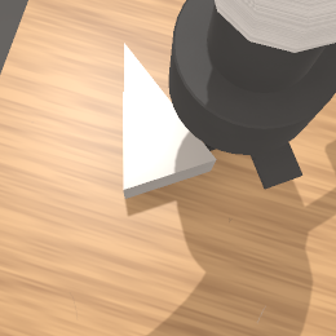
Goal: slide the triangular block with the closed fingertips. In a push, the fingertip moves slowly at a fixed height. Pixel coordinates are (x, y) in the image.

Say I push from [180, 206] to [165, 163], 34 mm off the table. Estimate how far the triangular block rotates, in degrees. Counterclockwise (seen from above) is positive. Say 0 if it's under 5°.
0
